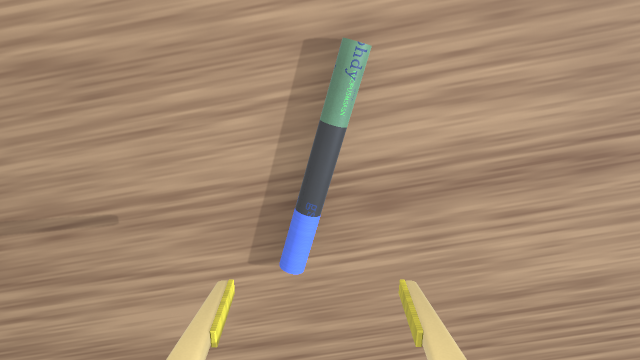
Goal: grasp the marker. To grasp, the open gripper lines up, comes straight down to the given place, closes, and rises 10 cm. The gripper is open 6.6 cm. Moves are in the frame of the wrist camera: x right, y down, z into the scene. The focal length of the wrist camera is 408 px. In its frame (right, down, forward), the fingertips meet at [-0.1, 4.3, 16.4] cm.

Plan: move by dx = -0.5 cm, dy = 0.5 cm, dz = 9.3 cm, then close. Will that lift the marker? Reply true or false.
true

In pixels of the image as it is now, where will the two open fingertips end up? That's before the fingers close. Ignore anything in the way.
[257, 256] and [362, 256]

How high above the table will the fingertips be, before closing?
0.7 cm
